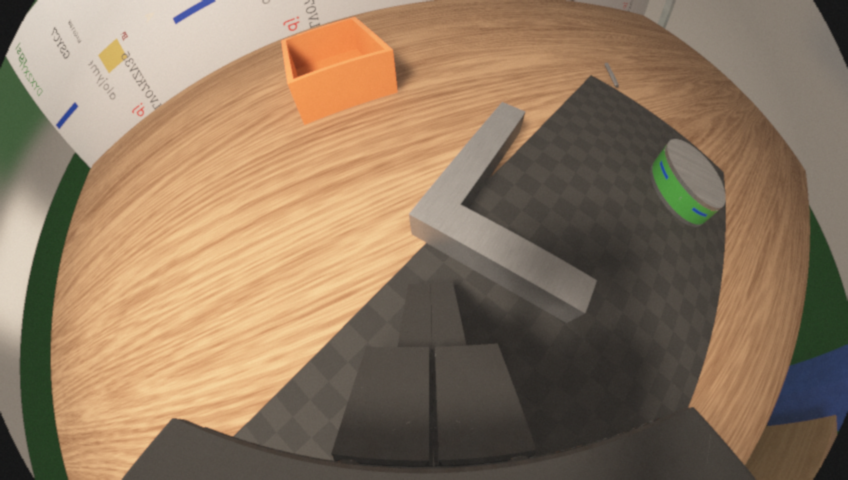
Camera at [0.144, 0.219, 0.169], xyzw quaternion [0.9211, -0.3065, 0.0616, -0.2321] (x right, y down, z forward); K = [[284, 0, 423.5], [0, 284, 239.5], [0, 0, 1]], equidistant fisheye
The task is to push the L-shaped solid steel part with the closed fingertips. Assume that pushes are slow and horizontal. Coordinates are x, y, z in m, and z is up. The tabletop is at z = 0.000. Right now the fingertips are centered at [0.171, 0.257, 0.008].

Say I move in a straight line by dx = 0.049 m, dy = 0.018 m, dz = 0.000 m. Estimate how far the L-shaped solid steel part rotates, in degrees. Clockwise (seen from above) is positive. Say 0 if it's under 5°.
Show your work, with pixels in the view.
The push goes from [430, 296] to [473, 230].
In the view, it goes mostly up.
The center of mass is at [491, 199]. Projected to the push's height, it's at [490, 203].
The push's line passes through the center of mass.
Pushing up, through the center of mass, slides it with almost no turn.
Answer: 0
